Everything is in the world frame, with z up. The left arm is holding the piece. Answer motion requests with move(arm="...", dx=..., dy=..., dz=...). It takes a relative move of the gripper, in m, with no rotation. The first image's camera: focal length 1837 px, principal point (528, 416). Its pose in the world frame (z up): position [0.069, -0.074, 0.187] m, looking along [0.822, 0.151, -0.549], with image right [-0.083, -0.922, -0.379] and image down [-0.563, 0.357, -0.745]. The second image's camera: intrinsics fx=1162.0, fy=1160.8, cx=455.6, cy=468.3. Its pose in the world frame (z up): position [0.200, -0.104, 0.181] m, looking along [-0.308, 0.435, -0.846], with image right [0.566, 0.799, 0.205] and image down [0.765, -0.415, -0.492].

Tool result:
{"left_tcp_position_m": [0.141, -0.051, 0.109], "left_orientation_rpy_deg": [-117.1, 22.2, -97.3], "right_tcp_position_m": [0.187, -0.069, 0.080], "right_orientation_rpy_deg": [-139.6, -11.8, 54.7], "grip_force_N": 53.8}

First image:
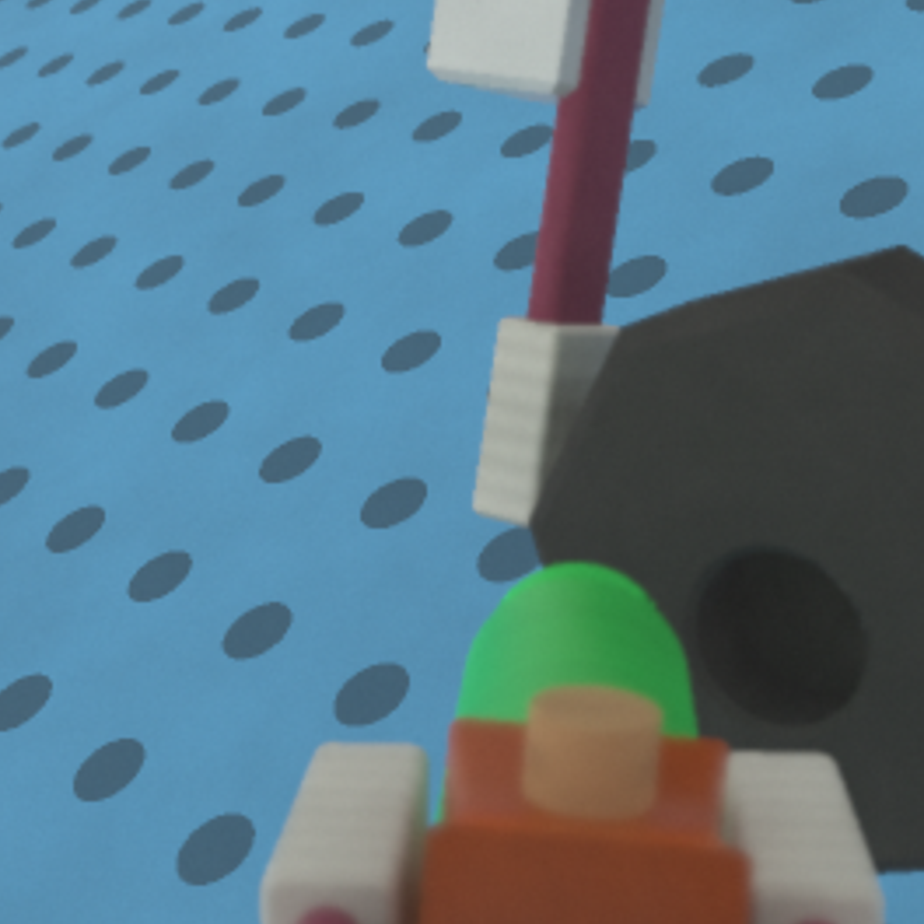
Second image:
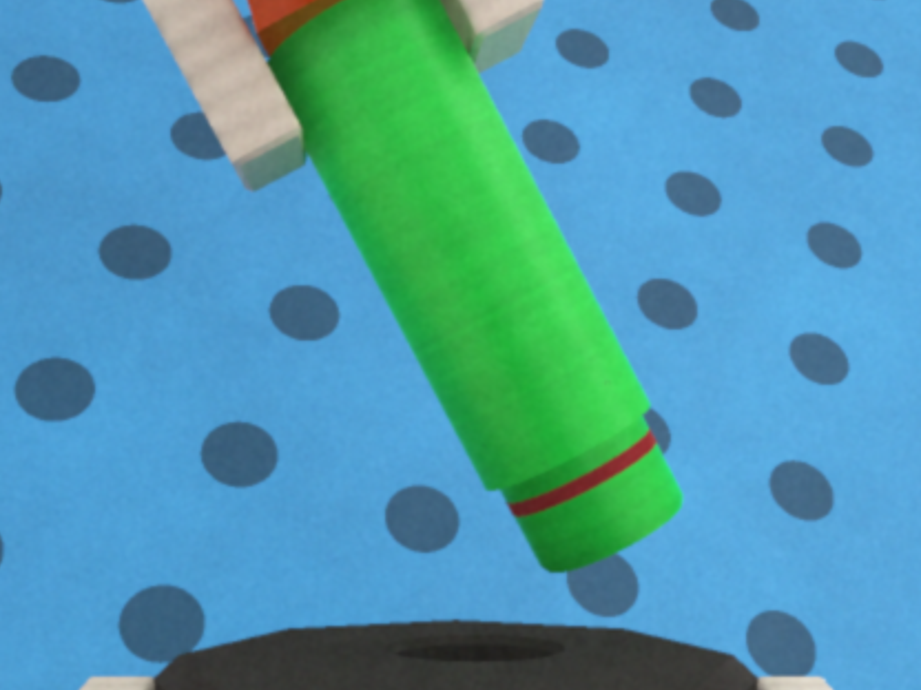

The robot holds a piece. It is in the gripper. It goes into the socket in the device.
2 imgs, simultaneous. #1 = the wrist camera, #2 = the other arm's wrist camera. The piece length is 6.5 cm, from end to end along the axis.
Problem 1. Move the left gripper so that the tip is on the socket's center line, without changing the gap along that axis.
move(arm="left", dx=-0.007, dy=-0.010, dz=-0.002)
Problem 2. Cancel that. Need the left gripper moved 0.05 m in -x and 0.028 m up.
move(arm="left", dx=-0.050, dy=0.000, dz=0.028)
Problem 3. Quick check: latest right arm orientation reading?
[-139.6, -11.8, 54.7]
